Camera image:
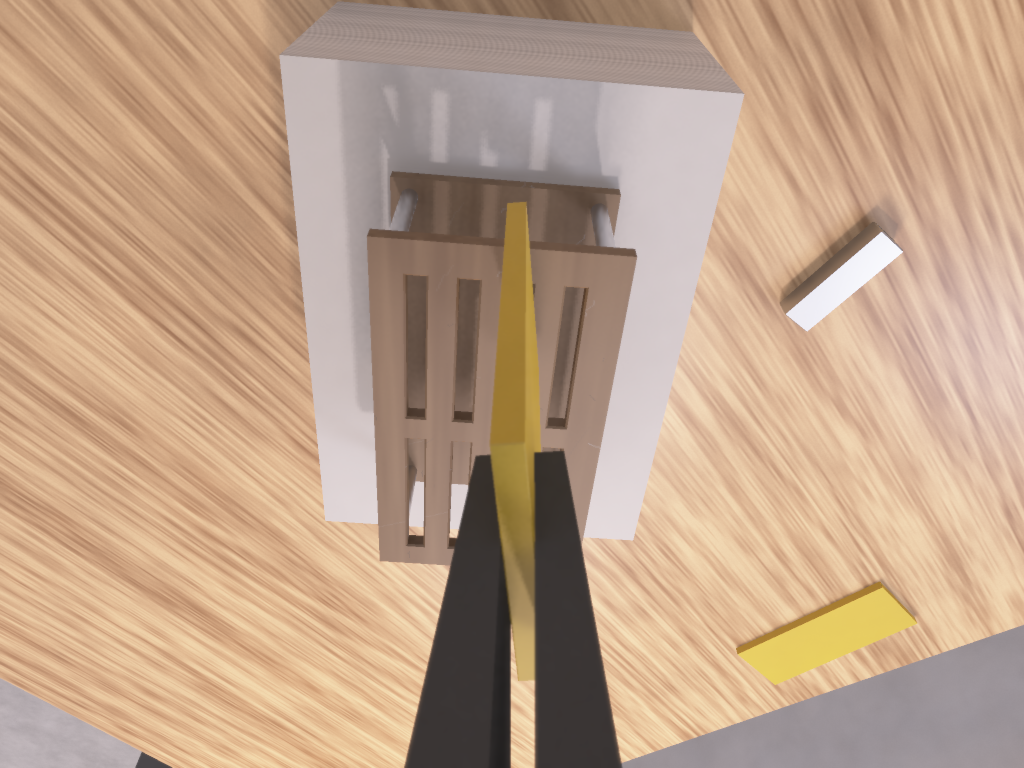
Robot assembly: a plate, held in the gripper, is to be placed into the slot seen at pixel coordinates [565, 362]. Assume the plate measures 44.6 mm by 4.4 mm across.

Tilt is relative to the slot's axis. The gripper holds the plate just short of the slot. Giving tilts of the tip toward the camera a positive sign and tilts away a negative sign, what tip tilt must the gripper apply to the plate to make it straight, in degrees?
+5°
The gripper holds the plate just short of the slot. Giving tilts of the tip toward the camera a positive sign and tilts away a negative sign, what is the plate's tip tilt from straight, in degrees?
-5°
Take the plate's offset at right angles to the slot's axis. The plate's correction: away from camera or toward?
Away from the camera.
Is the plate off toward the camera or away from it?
toward
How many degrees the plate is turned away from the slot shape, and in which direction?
9° counterclockwise
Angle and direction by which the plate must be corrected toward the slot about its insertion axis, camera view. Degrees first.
9° clockwise
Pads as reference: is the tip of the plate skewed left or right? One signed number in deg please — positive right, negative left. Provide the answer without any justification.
0
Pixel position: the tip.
(524, 289)
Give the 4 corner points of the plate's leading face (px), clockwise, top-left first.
(507, 202), (526, 201), (538, 367), (522, 368)
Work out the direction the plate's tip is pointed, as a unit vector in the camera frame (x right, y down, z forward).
[0.02, -0.51, 0.86]
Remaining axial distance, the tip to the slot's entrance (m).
0.0022 m
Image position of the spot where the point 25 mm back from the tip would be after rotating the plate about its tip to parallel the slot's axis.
(523, 345)
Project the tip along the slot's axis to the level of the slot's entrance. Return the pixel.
(524, 285)
